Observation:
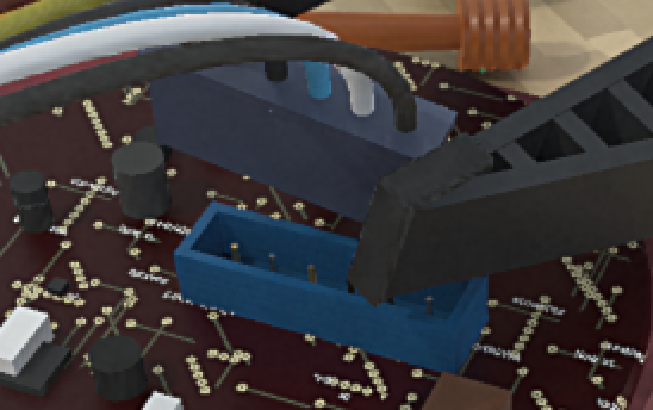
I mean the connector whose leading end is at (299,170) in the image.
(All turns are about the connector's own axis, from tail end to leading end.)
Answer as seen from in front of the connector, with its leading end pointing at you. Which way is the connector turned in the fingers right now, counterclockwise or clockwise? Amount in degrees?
clockwise, 25°
